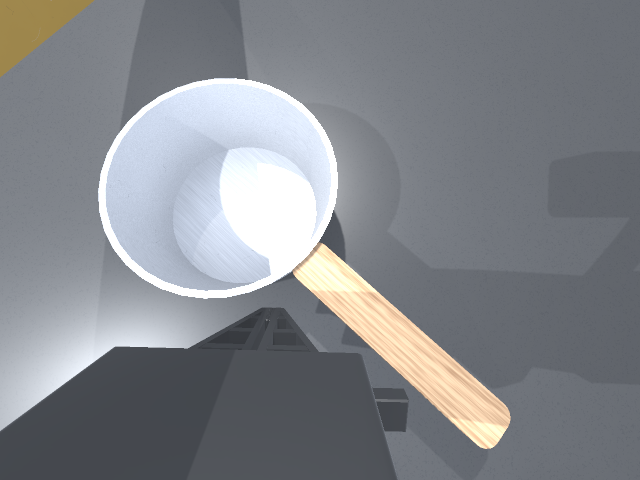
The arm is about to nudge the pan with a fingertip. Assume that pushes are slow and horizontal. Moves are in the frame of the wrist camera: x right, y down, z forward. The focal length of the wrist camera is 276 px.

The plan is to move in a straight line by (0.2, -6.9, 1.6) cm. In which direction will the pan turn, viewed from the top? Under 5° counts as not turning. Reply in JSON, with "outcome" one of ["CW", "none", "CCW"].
{"outcome": "CCW"}

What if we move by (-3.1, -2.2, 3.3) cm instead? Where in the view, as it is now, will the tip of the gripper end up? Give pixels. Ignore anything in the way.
(233, 271)

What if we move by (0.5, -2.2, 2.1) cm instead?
(286, 273)
